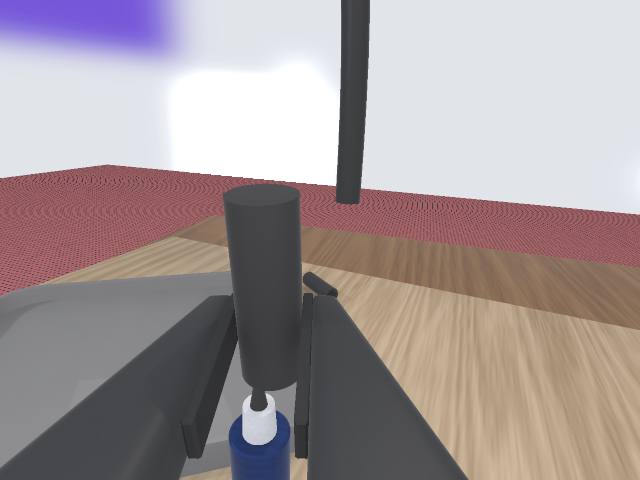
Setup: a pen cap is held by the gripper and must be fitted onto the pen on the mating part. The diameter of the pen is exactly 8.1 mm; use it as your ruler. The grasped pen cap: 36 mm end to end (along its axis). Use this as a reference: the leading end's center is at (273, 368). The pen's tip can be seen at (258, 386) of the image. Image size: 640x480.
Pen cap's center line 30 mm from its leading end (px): (264, 228)
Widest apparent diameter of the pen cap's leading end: 62 px
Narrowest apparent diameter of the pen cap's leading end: 44 px
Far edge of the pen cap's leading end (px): (272, 348)
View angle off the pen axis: 46°
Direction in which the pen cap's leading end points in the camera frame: [0.00, 0.92, 0.40]
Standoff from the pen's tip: 11 mm
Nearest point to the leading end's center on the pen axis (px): (256, 348)
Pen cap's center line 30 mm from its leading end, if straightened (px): (271, 226)
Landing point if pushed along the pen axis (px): (273, 408)
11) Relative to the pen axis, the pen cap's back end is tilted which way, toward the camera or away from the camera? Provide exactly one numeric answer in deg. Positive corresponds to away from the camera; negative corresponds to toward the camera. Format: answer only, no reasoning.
-1
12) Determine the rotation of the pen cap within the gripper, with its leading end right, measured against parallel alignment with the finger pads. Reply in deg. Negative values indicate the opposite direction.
0
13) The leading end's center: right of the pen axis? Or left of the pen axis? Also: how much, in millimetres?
Right, 3 mm
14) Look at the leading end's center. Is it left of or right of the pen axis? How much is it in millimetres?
Right, 3 mm
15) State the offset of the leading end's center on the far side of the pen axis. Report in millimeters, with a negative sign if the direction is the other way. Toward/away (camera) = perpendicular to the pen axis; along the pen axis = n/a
-7
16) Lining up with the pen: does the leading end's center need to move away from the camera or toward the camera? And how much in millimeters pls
Away, 7 mm
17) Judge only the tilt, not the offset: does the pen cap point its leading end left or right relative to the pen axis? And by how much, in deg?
Right, 2°
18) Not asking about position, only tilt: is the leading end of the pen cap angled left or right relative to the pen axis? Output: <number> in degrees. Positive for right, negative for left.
2
